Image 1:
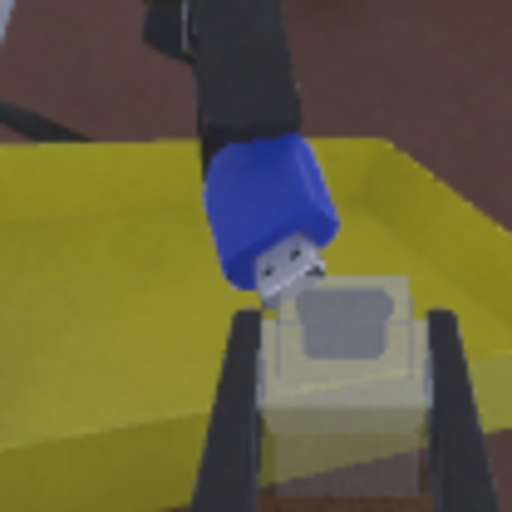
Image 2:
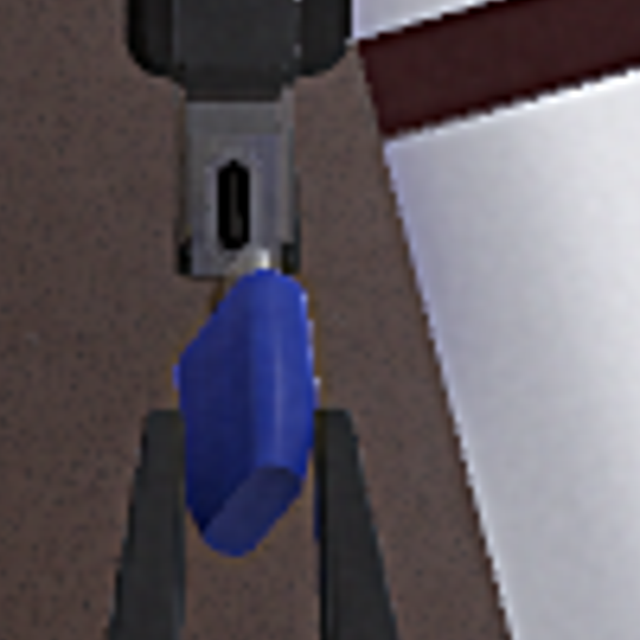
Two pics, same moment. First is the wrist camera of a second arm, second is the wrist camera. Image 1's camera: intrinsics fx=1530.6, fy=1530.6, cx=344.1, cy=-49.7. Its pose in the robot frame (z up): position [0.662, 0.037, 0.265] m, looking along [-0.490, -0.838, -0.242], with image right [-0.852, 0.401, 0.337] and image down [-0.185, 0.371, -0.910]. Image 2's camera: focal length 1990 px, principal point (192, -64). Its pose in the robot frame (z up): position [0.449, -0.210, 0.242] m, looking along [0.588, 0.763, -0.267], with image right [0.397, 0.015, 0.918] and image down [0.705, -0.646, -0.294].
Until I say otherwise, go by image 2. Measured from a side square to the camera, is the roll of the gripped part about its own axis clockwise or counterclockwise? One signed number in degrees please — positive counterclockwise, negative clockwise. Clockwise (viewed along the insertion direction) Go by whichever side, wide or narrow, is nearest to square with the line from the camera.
-34
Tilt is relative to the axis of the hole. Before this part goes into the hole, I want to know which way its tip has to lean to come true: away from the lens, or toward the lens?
Away from the lens
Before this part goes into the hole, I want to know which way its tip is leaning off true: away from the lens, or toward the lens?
Toward the lens
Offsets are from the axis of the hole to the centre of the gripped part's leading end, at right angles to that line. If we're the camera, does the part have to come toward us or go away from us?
toward us
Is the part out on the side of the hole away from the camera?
Yes
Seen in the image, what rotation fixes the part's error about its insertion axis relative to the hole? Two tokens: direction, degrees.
anticlockwise 32
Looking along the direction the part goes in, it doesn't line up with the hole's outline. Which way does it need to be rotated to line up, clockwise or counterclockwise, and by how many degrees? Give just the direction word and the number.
counterclockwise 32
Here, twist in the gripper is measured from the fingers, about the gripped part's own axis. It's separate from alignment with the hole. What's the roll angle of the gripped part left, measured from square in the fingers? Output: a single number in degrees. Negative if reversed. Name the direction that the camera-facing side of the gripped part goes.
-32
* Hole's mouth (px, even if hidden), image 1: (344, 305)
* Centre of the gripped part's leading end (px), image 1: (293, 288)
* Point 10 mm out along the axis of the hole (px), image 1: (344, 251)
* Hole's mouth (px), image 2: (234, 205)
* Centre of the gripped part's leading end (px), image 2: (237, 276)
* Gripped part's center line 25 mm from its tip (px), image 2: (250, 480)
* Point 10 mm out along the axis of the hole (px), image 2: (234, 254)
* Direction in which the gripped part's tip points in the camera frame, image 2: [-0.02, -0.50, 0.87]
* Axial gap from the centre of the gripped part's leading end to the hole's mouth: 3 mm
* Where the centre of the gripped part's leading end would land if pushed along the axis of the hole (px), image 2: (237, 262)
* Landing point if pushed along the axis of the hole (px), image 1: (292, 304)
